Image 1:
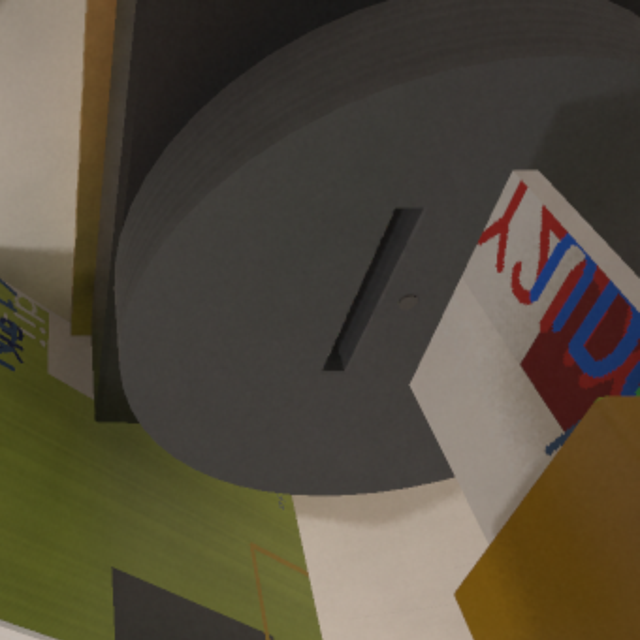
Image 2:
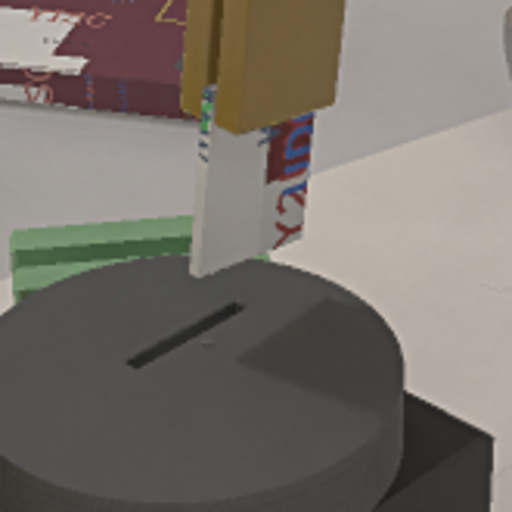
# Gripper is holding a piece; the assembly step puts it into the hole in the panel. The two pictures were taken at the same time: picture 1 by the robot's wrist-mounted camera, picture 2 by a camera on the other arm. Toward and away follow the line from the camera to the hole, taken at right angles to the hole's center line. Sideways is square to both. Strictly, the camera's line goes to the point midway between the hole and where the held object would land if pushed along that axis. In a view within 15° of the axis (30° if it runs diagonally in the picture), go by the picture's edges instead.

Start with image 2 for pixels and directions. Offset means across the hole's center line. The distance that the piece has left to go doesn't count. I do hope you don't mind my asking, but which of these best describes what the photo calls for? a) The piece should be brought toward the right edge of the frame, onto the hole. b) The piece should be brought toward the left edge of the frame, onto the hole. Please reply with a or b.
b

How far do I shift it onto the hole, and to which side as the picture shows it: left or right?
10 mm to the left

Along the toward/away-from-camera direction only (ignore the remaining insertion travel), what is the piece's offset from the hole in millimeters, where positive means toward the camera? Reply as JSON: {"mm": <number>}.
{"mm": -6}

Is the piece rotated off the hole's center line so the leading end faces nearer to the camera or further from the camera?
nearer

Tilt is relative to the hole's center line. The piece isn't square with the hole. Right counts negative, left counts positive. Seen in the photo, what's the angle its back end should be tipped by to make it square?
5.9°

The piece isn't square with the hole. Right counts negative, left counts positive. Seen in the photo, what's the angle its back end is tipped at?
-5.9°
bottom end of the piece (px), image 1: (465, 289)
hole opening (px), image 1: (367, 300)
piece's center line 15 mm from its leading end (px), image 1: (535, 396)
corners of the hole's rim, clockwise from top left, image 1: (396, 210), (424, 210), (345, 372), (322, 372)
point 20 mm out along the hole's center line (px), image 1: (415, 438)
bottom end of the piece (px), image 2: (246, 256)
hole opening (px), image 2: (187, 333)
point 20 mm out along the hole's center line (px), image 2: (182, 227)
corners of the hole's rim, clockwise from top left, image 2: (124, 361), (234, 300), (246, 306), (136, 368)
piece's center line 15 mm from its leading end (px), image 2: (254, 172)
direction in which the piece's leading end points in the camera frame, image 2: [-0.12, 0.90, 0.42]
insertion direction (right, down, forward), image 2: [-0.02, 0.86, 0.50]
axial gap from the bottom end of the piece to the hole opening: 11 mm
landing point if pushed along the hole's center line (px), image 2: (248, 312)
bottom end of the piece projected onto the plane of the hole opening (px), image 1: (432, 218)

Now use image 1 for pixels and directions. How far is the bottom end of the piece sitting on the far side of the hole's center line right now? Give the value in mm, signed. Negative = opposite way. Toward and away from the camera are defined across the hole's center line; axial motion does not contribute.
-8

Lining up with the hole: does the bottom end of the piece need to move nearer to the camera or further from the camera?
further

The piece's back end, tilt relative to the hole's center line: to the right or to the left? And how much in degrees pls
right, 4.9°

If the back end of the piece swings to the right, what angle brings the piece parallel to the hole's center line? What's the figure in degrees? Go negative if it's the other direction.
-4.9
